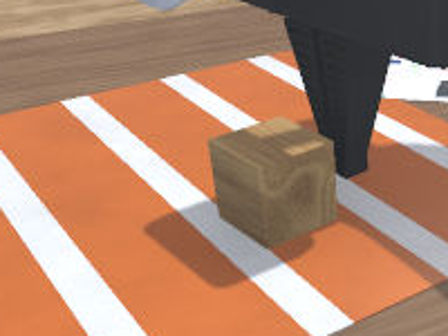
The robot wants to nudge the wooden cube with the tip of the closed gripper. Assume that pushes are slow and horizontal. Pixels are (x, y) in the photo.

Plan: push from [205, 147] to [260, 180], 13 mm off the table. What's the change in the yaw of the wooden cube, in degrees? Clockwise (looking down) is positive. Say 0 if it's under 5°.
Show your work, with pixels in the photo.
In the photo, it goes mostly right.
The center of mass is at [274, 180]. Projected to the push's height, it's at [275, 189].
The push's line passes through the center of mass.
Pushing right, through the center of mass, slides it with almost no turn.
Answer: 0
